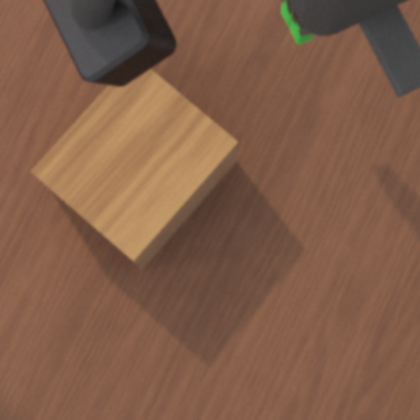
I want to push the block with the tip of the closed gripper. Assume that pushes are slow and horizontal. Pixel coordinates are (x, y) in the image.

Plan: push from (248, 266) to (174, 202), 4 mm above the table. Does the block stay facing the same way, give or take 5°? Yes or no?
Yes
